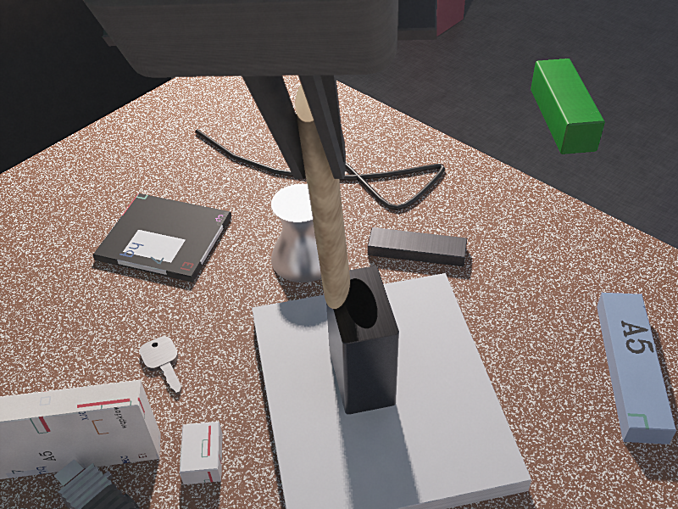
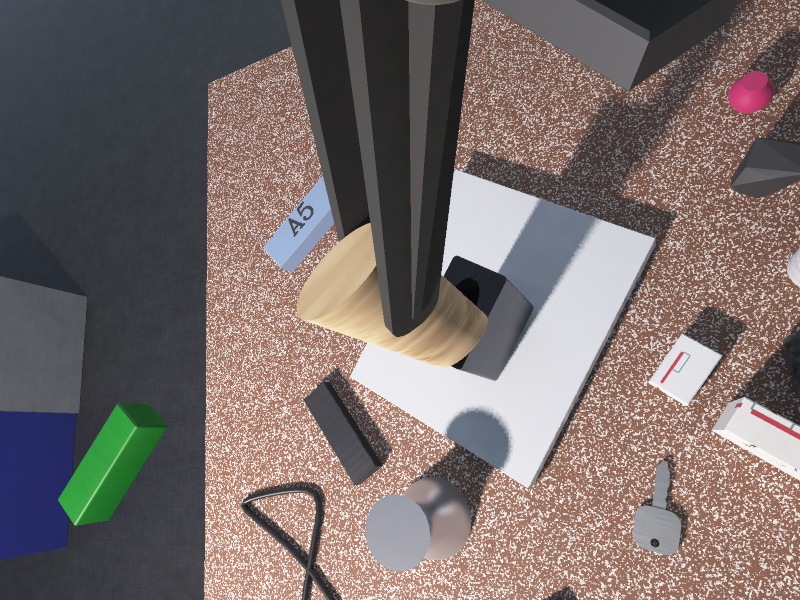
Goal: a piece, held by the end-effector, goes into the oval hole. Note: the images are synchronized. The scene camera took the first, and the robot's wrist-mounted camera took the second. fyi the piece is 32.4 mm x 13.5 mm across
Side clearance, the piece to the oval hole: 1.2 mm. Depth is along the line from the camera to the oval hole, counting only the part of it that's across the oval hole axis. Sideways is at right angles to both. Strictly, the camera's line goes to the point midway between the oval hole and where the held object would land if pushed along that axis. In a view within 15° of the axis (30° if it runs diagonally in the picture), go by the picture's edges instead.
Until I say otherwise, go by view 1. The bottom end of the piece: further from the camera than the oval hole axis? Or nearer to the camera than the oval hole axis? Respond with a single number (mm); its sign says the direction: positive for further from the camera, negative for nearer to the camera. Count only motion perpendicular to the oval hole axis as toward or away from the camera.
9.3
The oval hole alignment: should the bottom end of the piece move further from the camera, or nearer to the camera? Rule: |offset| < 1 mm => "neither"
nearer
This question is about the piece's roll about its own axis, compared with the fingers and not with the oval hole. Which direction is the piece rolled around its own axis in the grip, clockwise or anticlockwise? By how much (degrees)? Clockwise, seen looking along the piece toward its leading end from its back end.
0°
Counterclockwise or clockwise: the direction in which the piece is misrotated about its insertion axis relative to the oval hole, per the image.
clockwise
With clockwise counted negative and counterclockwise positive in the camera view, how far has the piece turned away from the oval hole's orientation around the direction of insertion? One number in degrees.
-17°
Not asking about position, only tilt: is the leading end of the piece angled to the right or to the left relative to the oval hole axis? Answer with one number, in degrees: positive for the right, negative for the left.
3
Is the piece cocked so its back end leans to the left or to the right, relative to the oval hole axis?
left
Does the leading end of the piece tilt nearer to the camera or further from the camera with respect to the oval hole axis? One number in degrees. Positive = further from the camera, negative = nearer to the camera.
2
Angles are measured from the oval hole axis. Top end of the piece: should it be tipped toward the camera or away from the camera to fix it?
away
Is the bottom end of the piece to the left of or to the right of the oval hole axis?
left
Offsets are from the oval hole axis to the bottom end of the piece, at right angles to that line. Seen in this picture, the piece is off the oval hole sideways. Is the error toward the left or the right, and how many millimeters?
Toward the left, 12.0 mm
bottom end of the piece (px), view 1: [337, 284]
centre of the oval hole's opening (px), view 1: [360, 302]
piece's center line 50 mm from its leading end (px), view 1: [328, 217]
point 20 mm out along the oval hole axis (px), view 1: [360, 276]
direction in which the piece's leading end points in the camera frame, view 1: [0.08, 0.66, 0.75]
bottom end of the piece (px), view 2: [460, 340]
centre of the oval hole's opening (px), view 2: [457, 311]
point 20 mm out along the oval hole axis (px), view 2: [442, 302]
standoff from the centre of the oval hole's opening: 4.5 mm
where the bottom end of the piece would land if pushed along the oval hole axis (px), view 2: [464, 341]
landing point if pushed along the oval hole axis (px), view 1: [337, 289]
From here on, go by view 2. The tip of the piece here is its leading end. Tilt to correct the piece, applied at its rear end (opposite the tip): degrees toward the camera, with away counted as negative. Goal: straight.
-3°
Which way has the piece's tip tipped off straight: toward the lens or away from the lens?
Away from the lens, by 3°.
